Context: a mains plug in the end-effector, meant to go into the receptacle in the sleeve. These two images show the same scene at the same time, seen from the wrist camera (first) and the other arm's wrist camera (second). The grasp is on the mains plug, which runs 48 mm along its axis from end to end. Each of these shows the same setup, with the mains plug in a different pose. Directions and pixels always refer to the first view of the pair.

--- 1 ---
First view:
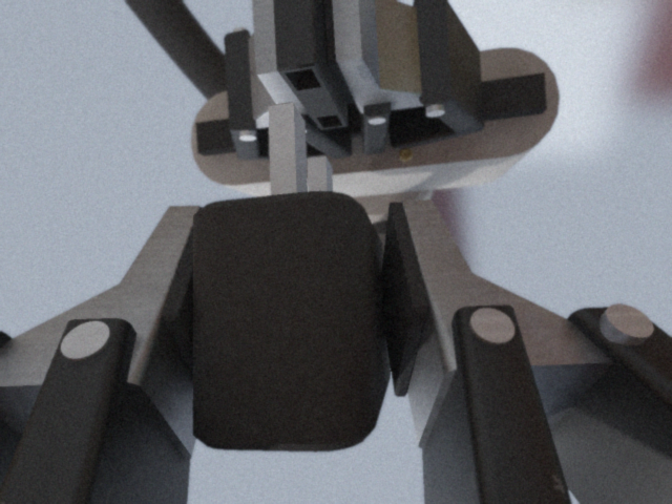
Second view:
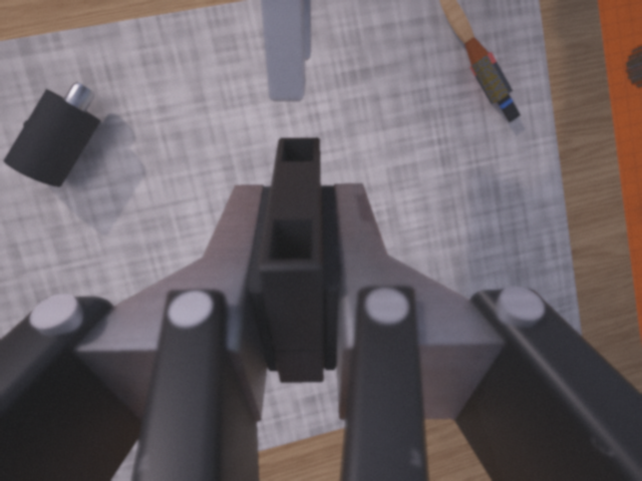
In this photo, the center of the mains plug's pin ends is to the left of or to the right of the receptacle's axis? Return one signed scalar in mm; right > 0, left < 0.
-2.9
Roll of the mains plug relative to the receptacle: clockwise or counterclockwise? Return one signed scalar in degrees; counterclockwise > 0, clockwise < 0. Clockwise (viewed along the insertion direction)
-1
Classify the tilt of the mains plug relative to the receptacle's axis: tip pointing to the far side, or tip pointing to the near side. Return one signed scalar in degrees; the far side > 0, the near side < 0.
+5
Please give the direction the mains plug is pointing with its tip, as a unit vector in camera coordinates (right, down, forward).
[-0.05, -0.99, 0.13]
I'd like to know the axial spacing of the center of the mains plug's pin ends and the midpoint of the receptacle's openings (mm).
11.9

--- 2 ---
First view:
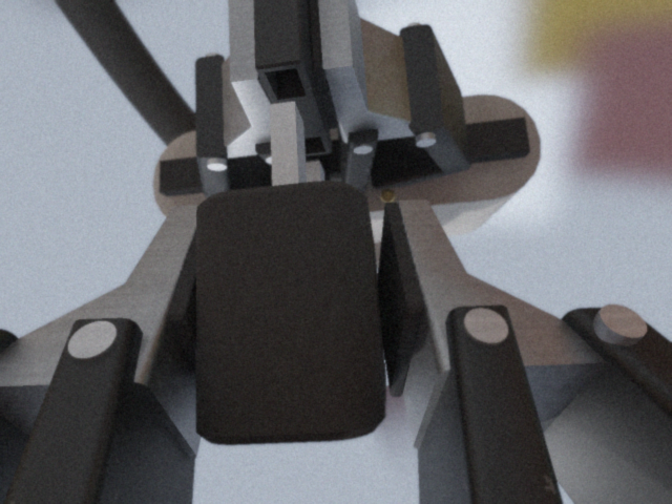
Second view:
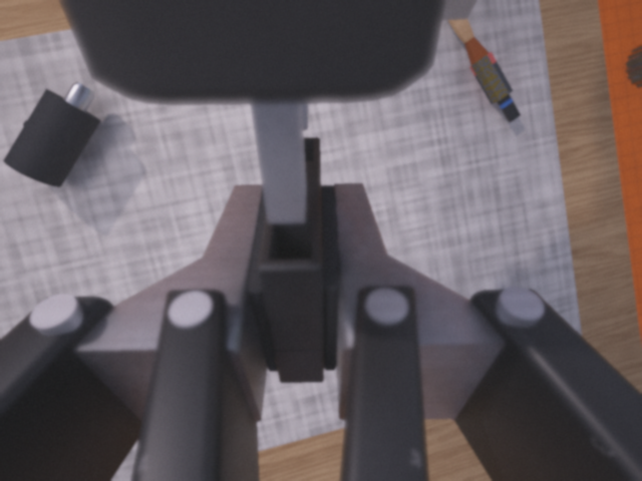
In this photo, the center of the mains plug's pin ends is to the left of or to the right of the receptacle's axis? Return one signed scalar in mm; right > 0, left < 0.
-0.1
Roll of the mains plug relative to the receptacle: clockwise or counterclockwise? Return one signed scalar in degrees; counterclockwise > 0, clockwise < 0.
0
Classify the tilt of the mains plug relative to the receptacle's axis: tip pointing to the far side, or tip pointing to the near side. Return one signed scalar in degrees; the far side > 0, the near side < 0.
0
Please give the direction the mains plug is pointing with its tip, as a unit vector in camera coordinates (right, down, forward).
[-0.07, -0.98, 0.19]
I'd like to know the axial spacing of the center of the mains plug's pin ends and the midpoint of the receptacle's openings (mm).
4.7

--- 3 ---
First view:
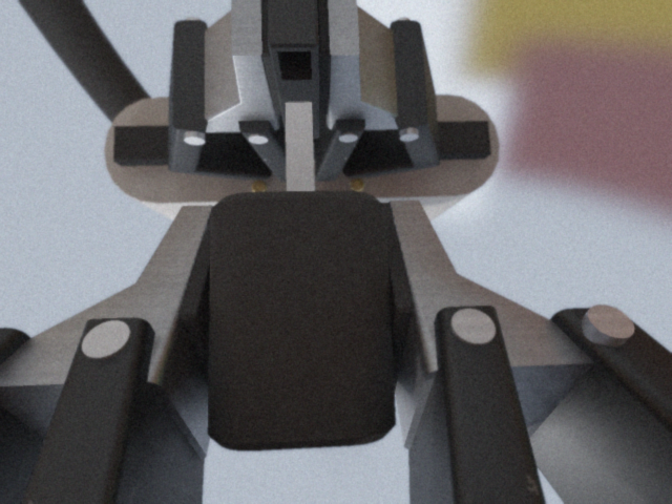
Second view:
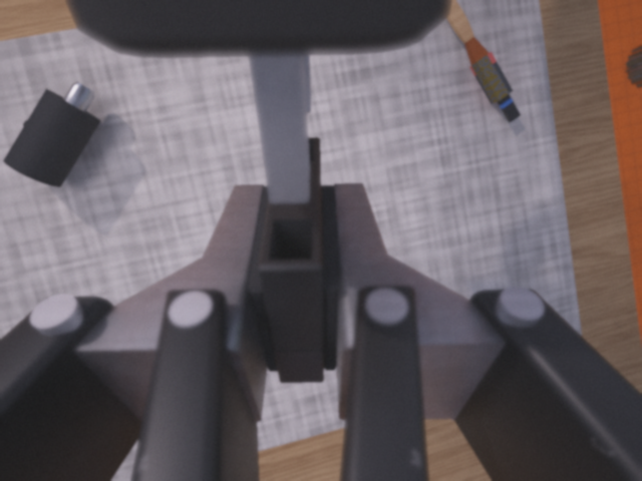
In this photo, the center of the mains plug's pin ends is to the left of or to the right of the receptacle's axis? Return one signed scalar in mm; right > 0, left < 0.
+0.5
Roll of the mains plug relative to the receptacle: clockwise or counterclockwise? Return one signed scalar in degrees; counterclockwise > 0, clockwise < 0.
0
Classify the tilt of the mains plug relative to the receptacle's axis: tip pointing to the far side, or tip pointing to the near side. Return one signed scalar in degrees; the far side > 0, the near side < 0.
0
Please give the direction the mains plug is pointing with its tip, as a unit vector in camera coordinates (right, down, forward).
[-0.03, -0.99, 0.15]
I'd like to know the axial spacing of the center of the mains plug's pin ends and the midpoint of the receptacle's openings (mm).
7.5

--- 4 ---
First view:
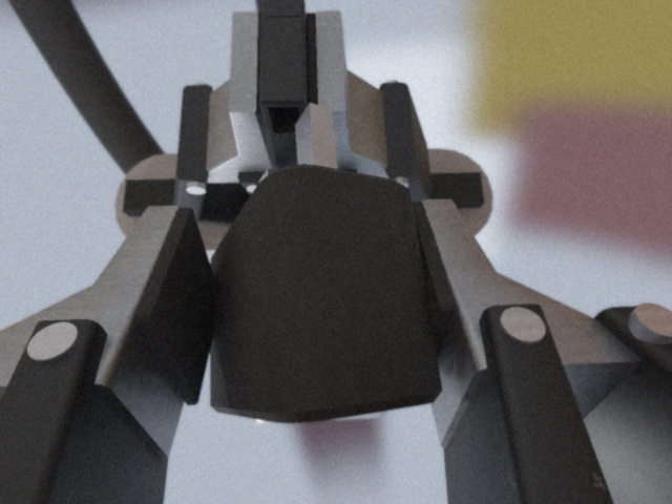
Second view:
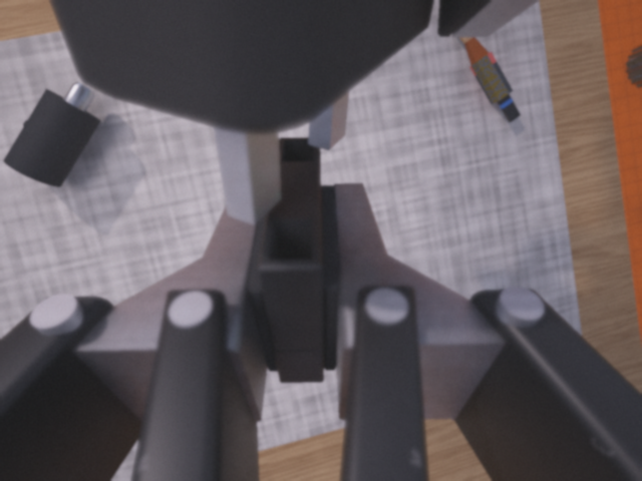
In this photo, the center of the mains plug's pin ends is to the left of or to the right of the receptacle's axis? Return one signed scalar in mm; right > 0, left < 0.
-0.3
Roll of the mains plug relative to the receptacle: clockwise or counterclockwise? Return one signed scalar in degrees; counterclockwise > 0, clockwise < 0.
-26
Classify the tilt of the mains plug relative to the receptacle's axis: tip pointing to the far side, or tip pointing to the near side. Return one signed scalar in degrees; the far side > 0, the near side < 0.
+1
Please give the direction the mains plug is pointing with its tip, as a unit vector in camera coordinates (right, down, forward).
[-0.09, -0.95, 0.29]
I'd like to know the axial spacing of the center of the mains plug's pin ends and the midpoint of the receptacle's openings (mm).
0.8

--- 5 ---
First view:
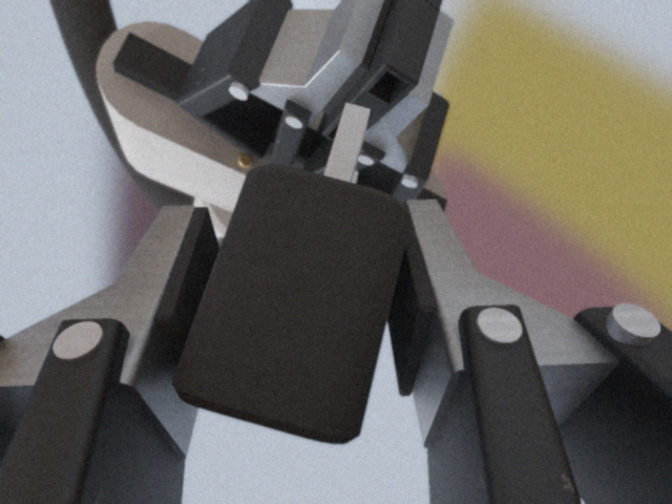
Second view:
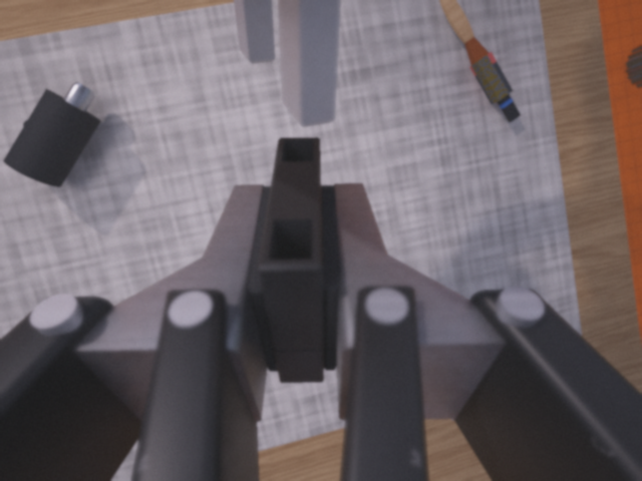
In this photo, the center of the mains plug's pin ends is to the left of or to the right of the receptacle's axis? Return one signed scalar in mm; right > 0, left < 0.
+0.2
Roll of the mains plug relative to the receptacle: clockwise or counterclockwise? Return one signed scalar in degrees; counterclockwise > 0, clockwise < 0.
+22
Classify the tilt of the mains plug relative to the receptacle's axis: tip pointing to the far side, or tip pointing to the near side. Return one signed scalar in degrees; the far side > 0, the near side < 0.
-1
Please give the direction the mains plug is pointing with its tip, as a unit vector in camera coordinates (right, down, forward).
[0.26, -0.93, 0.24]
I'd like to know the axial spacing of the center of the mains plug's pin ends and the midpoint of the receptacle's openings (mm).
12.6
